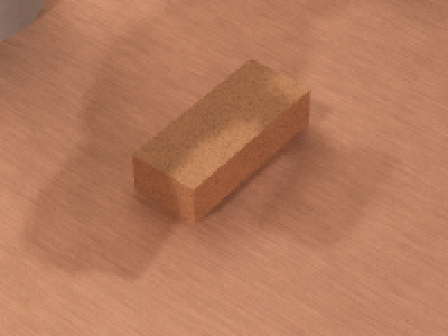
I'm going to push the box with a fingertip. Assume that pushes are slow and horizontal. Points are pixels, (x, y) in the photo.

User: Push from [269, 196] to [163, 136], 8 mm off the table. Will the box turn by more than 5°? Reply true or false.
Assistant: true

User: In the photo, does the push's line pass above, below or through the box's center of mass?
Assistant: Below it

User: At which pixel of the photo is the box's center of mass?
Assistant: [223, 138]

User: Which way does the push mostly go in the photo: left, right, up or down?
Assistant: left
